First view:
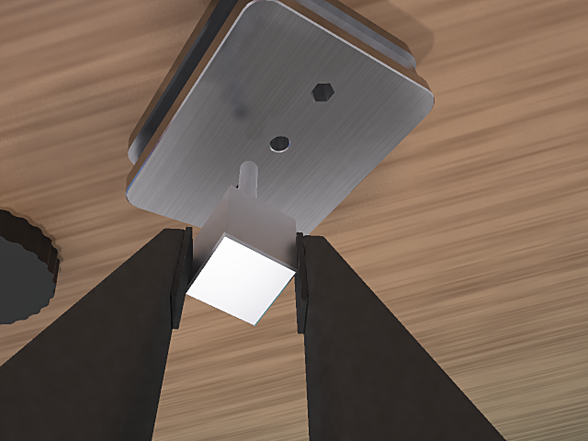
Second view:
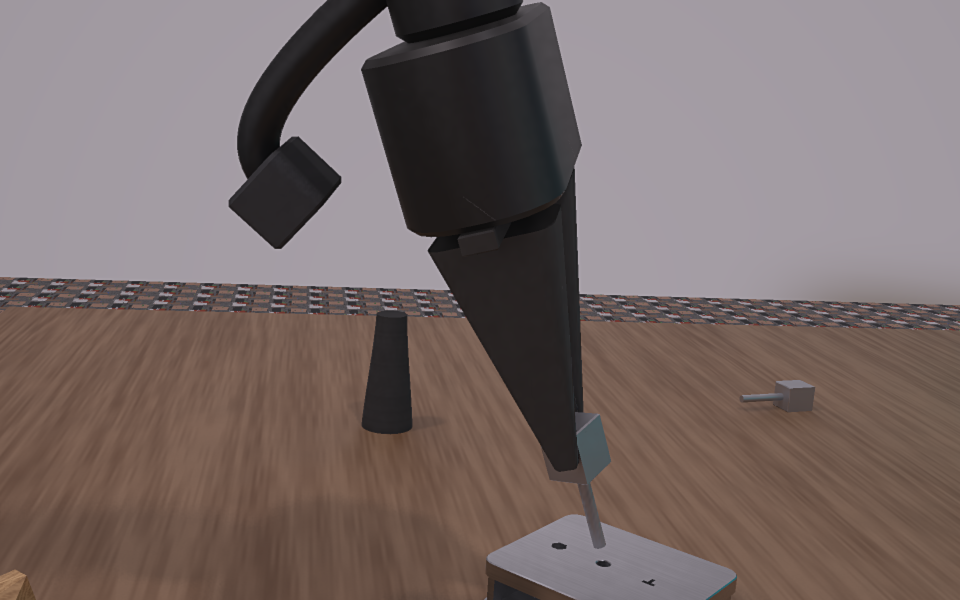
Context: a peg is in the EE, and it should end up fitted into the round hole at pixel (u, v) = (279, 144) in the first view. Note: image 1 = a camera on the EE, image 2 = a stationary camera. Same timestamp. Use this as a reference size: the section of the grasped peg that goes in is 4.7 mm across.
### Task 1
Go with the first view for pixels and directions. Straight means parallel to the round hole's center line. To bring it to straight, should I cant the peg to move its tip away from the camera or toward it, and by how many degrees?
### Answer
Tip toward the camera, 18°
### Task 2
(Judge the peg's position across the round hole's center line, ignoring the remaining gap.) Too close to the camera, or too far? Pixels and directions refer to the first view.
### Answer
Too close.
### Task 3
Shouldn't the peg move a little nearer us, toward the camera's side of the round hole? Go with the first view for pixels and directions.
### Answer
No
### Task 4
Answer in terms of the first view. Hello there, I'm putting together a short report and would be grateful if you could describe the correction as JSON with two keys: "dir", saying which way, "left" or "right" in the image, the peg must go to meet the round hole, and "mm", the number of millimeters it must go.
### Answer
{"dir": "right", "mm": 9.5}
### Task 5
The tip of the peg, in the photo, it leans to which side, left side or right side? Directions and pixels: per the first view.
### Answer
right
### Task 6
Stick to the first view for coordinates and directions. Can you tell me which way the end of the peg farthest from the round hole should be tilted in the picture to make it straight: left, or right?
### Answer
Right
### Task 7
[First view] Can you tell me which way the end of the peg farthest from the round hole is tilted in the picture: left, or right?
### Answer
Left
